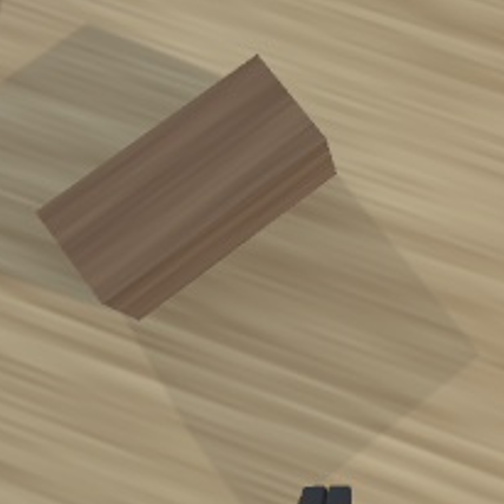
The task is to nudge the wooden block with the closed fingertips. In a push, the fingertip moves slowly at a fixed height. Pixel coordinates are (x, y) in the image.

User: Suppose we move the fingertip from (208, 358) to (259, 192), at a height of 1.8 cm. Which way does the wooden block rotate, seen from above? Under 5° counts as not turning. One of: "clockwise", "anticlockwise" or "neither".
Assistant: anticlockwise
